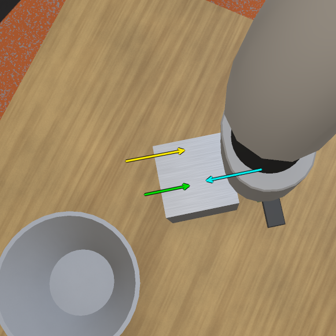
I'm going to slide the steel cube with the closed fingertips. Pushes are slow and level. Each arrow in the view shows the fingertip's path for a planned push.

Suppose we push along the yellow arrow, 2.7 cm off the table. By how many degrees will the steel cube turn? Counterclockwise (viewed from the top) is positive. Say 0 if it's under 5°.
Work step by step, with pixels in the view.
The push goes from (126, 161) to (183, 150).
In the view, it goes mostly right.
The center of mass is at (197, 179).
The push's line passes above the center of mass.
Pushing right, above the center of mass, turns it clockwise.
Answer: -20
